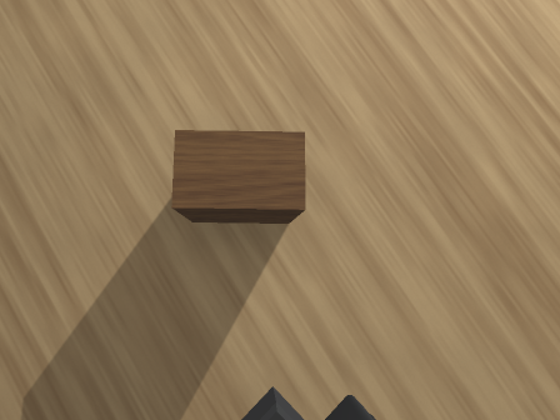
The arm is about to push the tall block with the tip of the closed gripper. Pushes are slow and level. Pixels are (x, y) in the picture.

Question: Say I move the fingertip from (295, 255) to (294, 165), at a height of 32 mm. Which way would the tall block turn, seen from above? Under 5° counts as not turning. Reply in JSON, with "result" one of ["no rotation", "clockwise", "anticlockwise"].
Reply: {"result": "anticlockwise"}
